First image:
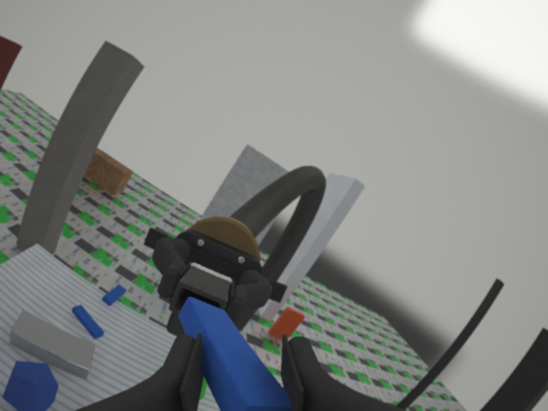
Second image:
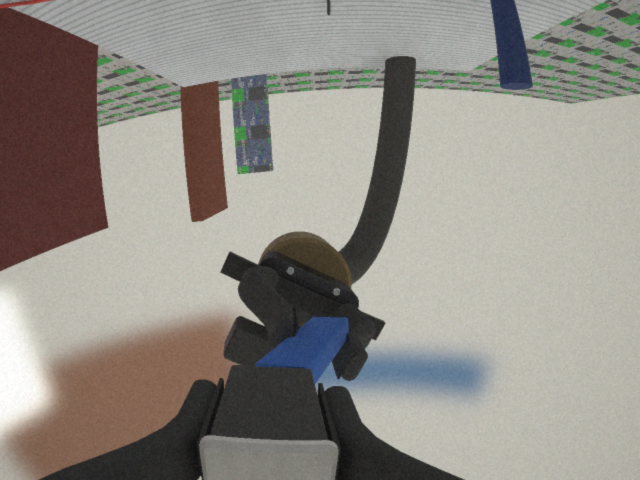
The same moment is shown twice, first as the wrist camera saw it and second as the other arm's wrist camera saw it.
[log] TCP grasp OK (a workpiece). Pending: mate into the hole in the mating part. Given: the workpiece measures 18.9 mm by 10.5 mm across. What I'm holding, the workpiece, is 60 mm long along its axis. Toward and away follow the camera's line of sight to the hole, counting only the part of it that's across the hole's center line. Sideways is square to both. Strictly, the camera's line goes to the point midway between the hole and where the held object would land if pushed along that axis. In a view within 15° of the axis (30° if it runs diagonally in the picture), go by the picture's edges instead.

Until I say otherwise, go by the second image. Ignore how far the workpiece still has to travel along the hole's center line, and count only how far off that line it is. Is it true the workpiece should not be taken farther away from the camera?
Yes

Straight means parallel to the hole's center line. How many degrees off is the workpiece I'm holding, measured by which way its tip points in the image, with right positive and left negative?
-24°

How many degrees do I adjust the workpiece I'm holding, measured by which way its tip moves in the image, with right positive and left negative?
24°

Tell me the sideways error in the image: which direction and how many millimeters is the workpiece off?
Right, 3.2 mm

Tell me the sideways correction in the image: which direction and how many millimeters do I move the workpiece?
Left, 3.2 mm

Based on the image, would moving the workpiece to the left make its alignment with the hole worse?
No
